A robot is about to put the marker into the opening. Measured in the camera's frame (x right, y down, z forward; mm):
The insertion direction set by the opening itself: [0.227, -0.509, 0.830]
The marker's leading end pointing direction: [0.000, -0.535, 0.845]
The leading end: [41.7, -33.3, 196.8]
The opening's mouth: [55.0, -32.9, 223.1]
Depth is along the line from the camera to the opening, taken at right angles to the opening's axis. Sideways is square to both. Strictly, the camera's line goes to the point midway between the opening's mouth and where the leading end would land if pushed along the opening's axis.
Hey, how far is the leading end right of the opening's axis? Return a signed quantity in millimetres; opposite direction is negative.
-7.5

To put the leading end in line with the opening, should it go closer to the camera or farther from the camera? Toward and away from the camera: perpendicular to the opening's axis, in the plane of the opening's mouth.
farther

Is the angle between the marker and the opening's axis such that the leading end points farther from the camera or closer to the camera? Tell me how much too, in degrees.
1 deg closer

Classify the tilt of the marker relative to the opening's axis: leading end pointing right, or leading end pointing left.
left
